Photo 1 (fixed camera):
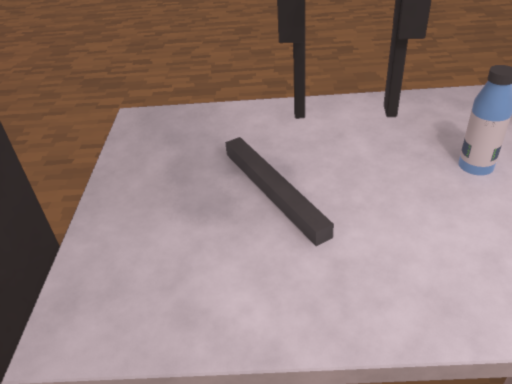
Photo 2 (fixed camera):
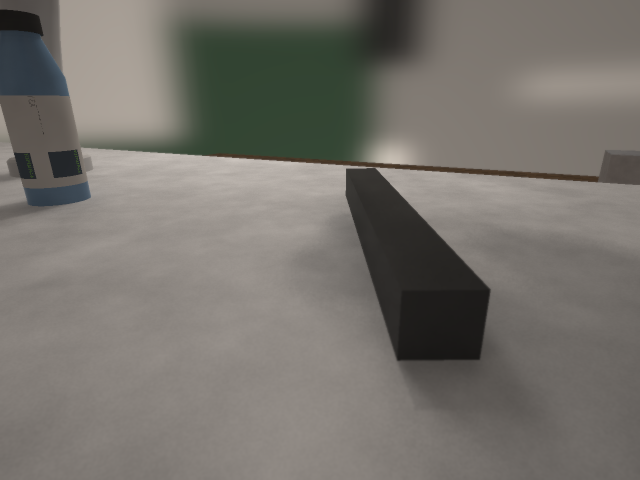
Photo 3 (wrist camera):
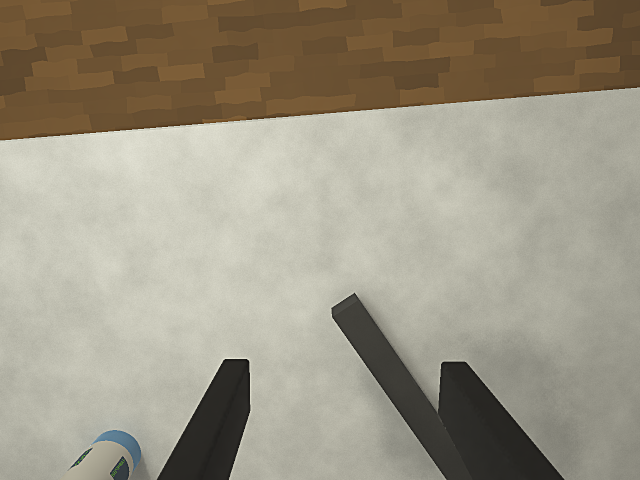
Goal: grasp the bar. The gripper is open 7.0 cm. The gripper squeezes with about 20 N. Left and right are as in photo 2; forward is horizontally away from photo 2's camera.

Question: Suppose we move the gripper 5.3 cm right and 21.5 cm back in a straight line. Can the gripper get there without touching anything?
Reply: Yes
